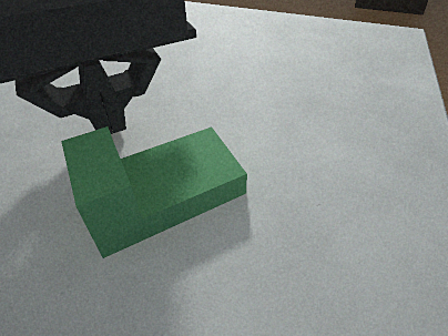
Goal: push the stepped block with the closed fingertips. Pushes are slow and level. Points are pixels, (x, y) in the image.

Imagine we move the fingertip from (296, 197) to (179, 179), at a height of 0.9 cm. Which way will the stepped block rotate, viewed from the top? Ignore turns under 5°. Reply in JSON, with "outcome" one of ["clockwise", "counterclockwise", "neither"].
{"outcome": "counterclockwise"}
